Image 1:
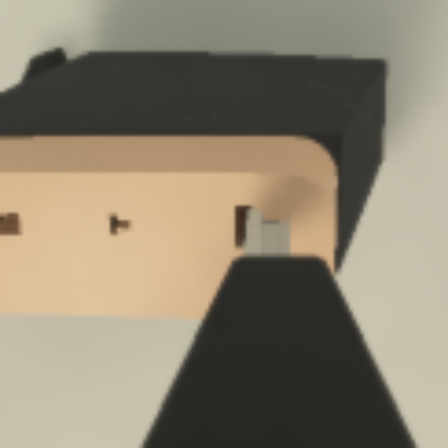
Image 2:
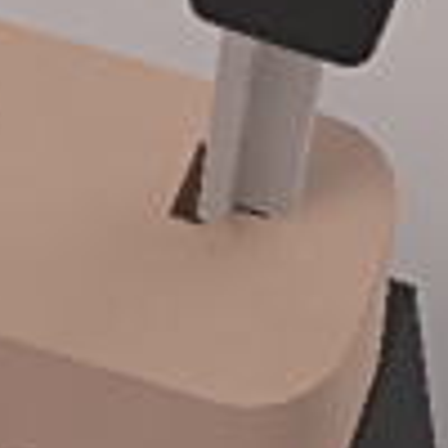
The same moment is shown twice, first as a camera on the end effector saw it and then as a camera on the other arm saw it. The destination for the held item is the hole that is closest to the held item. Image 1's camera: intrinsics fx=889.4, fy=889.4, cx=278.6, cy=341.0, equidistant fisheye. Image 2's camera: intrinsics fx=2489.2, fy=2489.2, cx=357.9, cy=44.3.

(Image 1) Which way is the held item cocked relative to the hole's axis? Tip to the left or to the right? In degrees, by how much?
4° left
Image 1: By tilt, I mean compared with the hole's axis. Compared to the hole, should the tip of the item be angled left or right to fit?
Right.
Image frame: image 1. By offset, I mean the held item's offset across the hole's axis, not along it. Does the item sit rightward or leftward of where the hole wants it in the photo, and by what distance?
Rightward, 2.6 mm
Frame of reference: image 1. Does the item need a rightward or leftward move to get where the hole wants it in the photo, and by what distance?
Leftward, 2.6 mm
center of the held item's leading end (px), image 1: [268, 228]
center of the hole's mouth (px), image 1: [256, 227]
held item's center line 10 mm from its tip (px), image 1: [268, 246]
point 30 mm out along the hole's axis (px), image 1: [241, 285]
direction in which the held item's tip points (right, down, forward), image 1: [0.00, -0.48, 0.88]
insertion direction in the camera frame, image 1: [0.07, -0.48, 0.88]
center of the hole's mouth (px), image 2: [228, 191]
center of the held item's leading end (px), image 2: [253, 196]
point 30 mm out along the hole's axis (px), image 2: [231, 12]
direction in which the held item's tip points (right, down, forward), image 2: [-0.12, 0.56, 0.82]
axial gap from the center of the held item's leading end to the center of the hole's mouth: 0.5 mm
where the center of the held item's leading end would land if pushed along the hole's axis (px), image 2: [253, 198]
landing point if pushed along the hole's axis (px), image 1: [269, 227]
